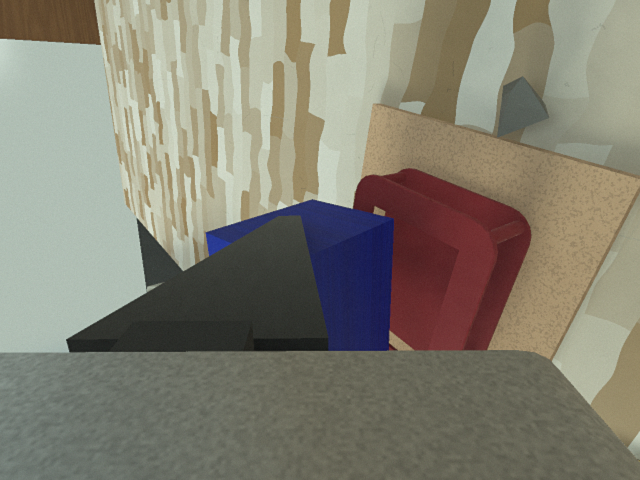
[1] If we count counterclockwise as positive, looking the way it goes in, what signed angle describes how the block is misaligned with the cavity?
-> 10°
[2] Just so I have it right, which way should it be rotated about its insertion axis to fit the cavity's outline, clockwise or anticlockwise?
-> Clockwise
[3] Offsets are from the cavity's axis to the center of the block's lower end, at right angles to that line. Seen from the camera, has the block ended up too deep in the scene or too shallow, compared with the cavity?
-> Too deep
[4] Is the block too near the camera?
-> No
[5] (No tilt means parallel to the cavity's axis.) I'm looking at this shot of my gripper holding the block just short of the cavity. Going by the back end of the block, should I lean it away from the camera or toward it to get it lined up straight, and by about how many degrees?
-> Away from the camera, 5°
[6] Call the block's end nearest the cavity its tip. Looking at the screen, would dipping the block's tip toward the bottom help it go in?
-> Yes
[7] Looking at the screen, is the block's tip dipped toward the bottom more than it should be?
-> No
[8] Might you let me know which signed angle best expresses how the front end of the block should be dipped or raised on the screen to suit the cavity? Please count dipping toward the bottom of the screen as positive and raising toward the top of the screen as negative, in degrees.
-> +6°
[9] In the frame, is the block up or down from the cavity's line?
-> It's up from the line in the frame.
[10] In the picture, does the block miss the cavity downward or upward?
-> It misses upward in the picture.
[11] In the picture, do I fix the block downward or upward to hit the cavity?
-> Fix it downward in the picture.
